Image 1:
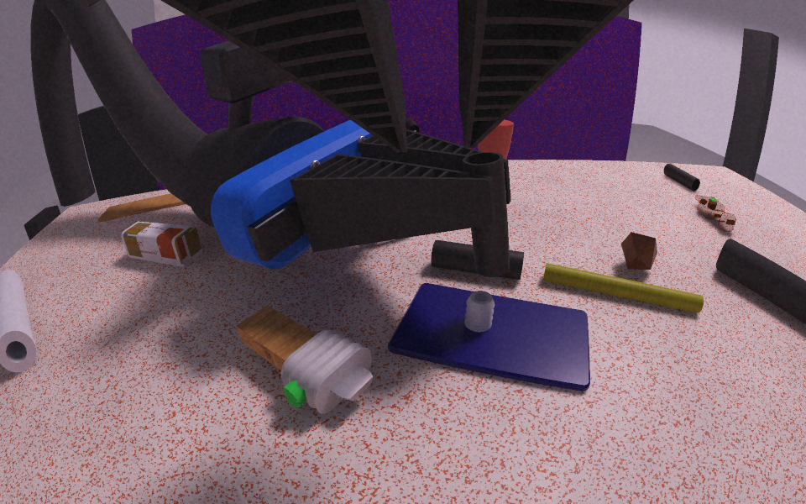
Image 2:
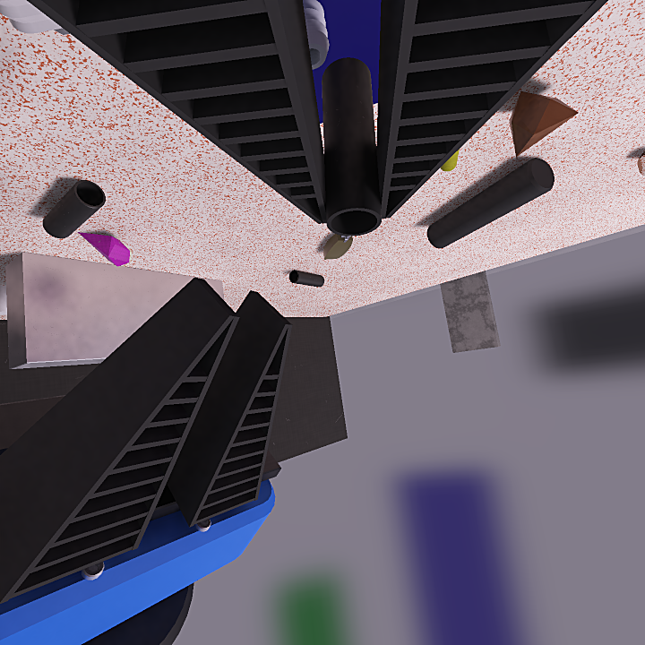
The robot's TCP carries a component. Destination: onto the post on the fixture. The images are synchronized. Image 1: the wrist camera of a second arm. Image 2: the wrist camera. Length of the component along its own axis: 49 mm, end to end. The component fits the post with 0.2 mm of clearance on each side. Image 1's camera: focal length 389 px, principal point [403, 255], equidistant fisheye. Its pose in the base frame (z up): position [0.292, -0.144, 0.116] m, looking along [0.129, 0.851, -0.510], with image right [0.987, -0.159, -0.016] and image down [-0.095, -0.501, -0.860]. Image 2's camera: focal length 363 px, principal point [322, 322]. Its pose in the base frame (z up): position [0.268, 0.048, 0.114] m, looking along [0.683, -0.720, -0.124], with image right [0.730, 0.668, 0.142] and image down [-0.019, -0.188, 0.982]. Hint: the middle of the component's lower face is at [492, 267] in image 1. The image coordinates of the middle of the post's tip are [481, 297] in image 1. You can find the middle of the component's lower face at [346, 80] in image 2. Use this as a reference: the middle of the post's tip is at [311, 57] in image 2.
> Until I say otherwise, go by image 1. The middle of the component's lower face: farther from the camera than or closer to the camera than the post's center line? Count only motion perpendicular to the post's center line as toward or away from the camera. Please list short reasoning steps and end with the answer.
Image 1: leading end at [492, 267], post at [481, 297]
Image 2: leading end at [346, 80], post at [311, 57]
Let g be the gap along the axis, d the offset away from image 1's camera, and s the offset to the right in image 1
s ≈ 3.2 mm
In image 1 it looks 13.3 mm out along the axis: 0.81 g + 0.59 d - 0.01 s = 13.3
In image 2 it looks 9.5 mm across the axis (right is positive): 0.95 d + 0.32 s = 9.5
Solving: g = 10.0 mm, d = 8.9 mm
Final answer: Farther

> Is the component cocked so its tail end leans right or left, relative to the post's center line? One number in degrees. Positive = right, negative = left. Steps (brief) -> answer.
Leading end at [492, 267]
30 mm back along its center line: [487, 203]
If it were straight, that would be at [499, 202]
The difference has a component of 12.0 px left
At about 2.54 px/mm, that's 12.0 / 2.54 = 4.7 mm
Its tail end leans asin(4.7 / 30) = 9° that way, so its leading end points right
Final answer: -9

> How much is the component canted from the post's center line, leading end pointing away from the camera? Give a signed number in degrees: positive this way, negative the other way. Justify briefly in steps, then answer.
If it were straight, the component would be seen about 58° from end-on
It's seen about 56° from end-on
Its tail end leans 58 - 56 = 2° closer to the camera, so its leading end points farther from the camera
Final answer: +2

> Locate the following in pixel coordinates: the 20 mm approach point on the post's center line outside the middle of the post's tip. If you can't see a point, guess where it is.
[486, 256]

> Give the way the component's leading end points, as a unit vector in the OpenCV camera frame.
[0.18, 0.84, 0.51]

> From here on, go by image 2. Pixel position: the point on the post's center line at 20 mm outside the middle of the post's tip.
[320, 115]

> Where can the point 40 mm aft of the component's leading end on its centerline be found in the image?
[352, 195]

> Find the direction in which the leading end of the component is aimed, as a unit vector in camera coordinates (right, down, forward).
[-0.03, -0.97, 0.25]

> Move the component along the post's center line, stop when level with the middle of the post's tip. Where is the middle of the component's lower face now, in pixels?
[341, 51]

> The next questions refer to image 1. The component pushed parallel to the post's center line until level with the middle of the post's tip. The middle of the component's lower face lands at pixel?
[490, 286]
